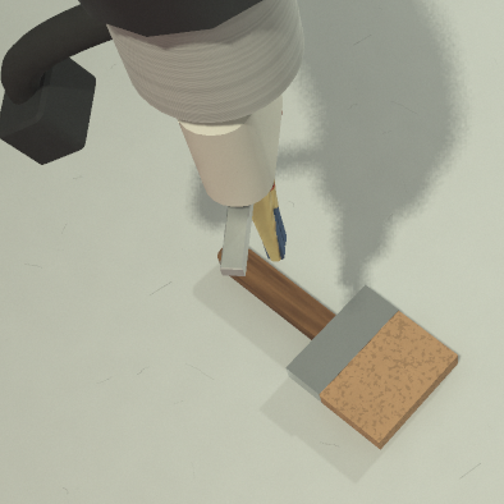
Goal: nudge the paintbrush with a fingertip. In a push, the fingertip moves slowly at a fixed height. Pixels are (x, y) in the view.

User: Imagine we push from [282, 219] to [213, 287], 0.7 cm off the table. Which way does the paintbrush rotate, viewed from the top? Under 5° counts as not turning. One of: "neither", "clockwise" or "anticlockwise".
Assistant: anticlockwise
